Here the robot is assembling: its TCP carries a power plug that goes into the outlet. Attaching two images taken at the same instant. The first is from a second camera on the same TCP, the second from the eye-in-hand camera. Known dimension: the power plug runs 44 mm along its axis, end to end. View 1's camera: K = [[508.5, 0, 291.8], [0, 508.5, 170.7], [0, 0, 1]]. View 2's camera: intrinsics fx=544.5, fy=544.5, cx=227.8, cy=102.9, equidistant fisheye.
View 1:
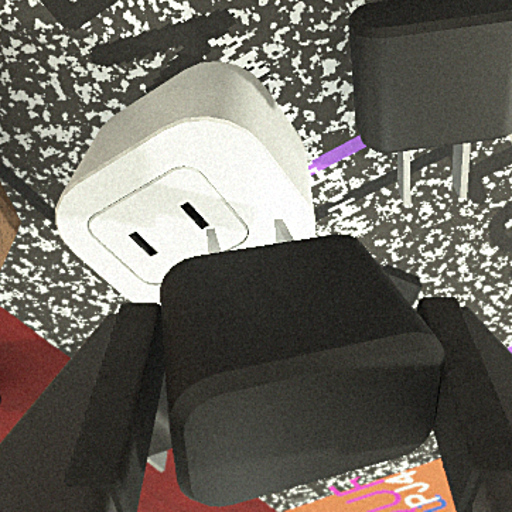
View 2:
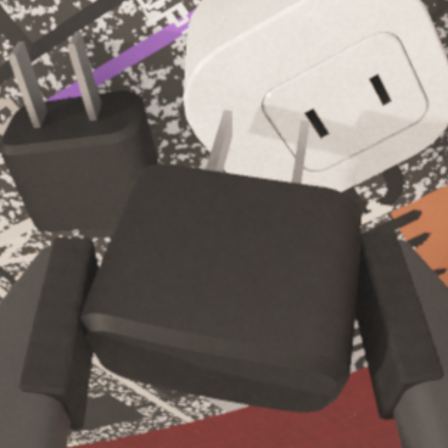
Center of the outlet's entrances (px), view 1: (168, 230)
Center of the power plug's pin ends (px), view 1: (245, 237)
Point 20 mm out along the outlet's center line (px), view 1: (148, 309)
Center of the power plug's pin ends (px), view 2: (265, 127)
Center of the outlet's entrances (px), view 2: (348, 107)
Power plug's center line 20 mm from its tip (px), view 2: (244, 224)
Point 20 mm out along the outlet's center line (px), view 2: (378, 181)
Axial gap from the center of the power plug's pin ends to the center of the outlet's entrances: 4.0 mm
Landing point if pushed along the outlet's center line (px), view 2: (263, 114)
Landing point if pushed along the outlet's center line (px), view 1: (246, 223)

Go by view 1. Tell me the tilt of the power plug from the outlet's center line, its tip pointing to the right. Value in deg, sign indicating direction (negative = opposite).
-11.3

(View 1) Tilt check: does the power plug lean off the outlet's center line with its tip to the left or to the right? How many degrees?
11.3° left

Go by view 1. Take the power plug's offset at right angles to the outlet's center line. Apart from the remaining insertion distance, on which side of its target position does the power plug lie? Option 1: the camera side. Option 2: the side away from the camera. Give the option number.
1

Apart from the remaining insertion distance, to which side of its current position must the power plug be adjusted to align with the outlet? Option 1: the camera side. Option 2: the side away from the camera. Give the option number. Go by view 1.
2

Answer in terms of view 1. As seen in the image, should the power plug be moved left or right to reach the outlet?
Left

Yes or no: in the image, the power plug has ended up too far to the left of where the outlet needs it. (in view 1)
No

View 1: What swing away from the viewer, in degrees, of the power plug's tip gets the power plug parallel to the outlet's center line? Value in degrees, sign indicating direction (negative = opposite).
-12.1

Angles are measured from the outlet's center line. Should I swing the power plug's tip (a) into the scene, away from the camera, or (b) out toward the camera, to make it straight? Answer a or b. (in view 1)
b

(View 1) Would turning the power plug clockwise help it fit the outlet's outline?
No.

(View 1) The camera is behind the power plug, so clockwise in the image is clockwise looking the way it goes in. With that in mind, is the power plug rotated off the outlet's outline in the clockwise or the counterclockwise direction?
It's rotated off in the clockwise direction.

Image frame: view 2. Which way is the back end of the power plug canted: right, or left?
It's canted left.

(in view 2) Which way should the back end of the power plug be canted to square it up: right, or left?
It should be canted right.
